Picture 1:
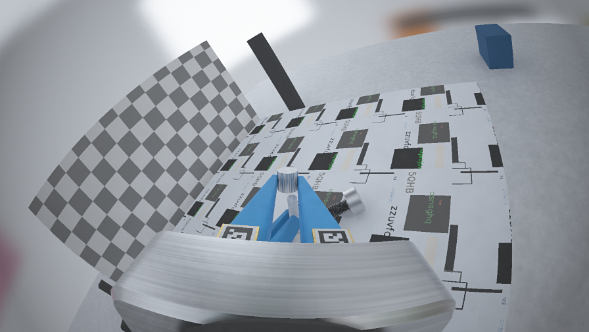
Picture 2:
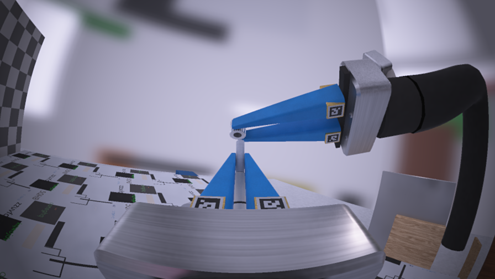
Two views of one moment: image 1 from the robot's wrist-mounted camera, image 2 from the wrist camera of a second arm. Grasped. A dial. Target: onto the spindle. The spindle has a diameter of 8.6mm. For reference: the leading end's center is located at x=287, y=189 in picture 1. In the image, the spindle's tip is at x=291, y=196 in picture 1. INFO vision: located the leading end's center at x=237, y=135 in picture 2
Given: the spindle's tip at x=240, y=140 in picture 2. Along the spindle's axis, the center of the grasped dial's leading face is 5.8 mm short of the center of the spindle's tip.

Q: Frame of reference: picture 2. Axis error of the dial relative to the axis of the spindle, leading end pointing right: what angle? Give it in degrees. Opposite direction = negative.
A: -2
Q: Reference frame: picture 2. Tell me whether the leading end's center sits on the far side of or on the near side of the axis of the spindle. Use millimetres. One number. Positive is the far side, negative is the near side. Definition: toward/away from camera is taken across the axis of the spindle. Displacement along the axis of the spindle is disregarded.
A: -2.0
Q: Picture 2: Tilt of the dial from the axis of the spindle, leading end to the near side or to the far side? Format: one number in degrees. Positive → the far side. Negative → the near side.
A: -6
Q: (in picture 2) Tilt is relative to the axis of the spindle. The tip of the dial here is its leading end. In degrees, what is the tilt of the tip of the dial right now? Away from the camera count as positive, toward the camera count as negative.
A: -6°
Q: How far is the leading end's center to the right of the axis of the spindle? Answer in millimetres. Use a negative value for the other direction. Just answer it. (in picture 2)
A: -3.1
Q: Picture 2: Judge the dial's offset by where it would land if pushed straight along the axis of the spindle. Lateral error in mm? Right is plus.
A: -3.1 mm
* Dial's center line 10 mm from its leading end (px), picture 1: x=287, y=178
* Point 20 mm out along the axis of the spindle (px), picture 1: x=289, y=174
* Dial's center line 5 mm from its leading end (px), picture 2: x=237, y=131
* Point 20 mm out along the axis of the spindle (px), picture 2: x=240, y=124
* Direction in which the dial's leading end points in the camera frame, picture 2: [-0.03, 0.82, -0.57]
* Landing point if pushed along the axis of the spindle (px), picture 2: x=237, y=139
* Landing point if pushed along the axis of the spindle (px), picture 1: x=288, y=195
